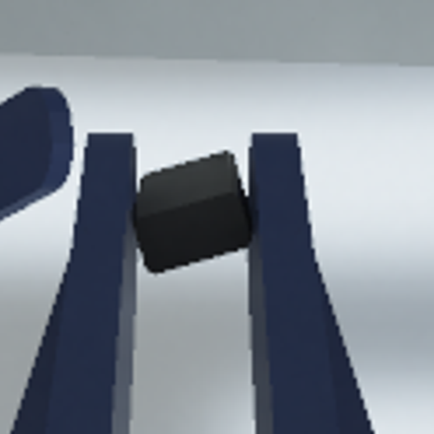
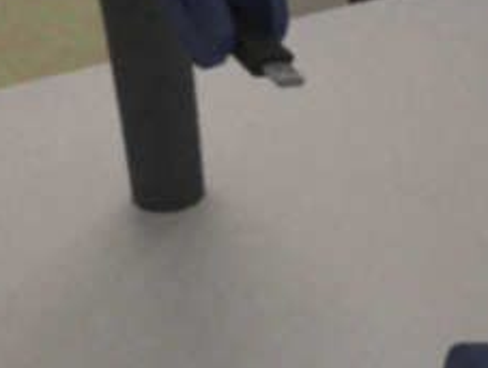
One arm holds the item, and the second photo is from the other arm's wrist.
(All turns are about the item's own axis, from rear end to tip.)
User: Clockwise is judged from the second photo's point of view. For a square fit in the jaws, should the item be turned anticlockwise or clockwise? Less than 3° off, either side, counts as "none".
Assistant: anticlockwise
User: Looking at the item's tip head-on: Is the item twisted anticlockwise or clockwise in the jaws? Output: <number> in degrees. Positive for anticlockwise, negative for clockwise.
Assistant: -16
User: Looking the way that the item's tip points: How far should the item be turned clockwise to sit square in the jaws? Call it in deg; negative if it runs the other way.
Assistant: +16
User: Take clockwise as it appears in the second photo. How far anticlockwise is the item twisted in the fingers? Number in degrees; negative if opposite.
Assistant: -16
